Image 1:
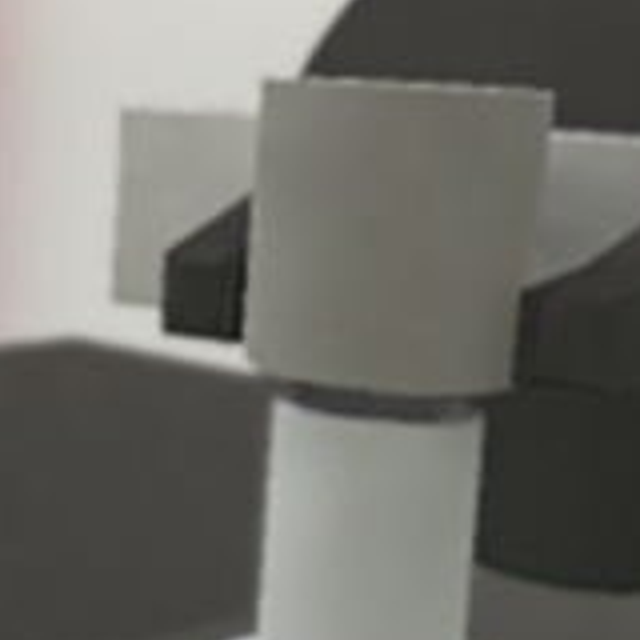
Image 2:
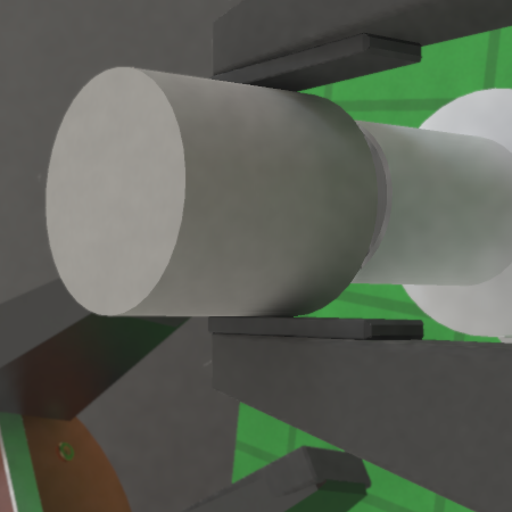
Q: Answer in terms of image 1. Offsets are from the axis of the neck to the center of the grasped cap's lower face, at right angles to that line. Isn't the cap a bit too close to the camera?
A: Yes
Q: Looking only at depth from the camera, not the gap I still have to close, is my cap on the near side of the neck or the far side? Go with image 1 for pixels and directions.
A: It's on the near side.
